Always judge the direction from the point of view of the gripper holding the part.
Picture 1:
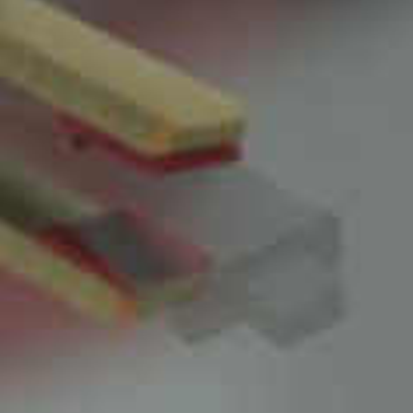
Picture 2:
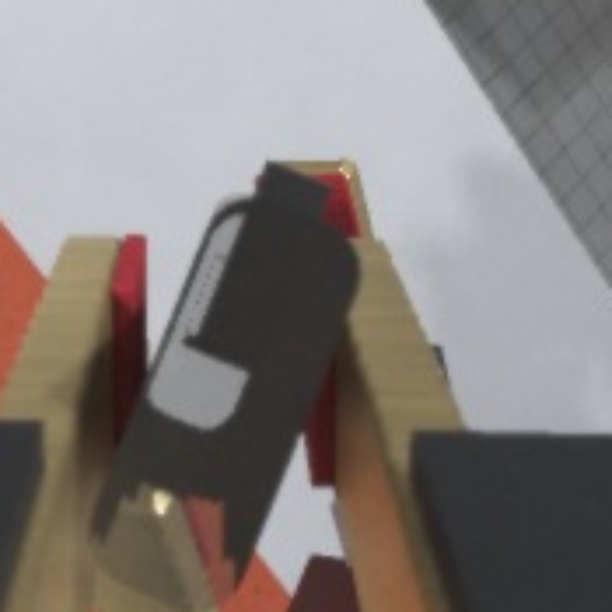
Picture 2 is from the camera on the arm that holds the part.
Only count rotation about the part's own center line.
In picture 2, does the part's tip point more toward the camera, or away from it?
Away

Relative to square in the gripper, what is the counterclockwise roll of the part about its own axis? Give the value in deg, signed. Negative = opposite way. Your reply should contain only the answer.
-22
